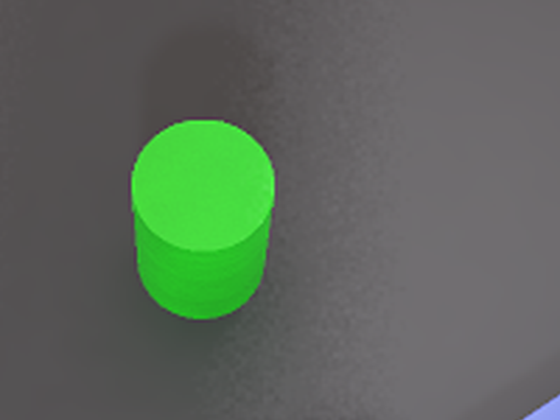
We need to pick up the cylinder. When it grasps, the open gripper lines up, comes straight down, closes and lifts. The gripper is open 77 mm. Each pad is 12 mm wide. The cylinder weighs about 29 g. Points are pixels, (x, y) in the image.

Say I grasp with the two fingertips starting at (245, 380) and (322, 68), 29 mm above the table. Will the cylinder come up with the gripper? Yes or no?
No
